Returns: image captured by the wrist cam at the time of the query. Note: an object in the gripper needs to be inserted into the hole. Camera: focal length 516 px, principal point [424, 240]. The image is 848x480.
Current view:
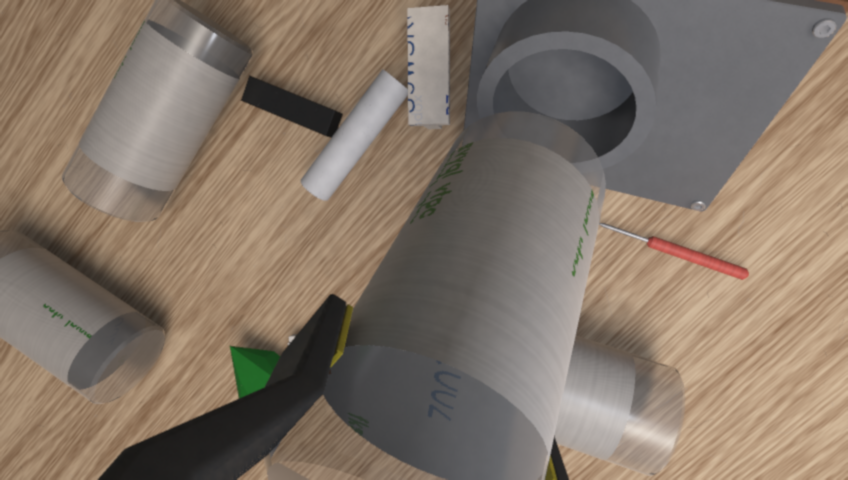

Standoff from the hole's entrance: 45.2 mm
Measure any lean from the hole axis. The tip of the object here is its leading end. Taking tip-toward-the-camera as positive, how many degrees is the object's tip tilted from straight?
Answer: -9 degrees
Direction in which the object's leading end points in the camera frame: [0.36, -0.65, 0.66]
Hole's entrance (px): [561, 111]
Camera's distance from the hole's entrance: 22.3 cm
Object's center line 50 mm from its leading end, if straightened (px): [490, 298]
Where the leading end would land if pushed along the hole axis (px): [545, 100]
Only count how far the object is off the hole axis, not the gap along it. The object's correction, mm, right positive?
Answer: 7.1 mm
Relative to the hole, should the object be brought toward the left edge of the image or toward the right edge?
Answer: It should be brought toward the right edge.
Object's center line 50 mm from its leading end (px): [483, 279]
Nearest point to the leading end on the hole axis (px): [541, 192]
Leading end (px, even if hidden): [523, 180]
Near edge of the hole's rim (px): [578, 50]
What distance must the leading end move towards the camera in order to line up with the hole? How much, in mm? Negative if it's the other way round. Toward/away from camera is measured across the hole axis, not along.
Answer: -4.2
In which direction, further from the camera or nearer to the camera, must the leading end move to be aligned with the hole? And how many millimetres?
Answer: Further, 4.2 mm
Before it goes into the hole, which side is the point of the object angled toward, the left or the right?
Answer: It's angled toward the right.
